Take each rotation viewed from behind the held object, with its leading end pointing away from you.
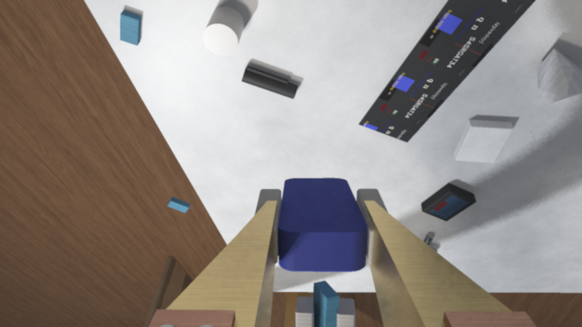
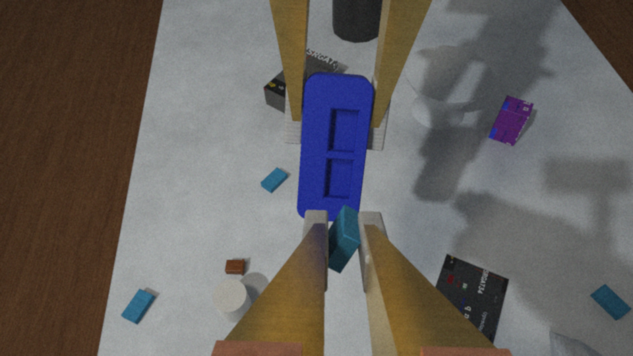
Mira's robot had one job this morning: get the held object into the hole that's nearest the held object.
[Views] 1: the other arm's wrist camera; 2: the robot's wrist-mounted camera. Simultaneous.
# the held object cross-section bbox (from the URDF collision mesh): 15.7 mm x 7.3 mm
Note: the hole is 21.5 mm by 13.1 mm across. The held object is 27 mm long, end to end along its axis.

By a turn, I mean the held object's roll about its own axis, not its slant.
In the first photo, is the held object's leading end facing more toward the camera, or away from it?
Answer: Toward

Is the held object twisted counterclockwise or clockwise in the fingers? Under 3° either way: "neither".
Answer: Clockwise
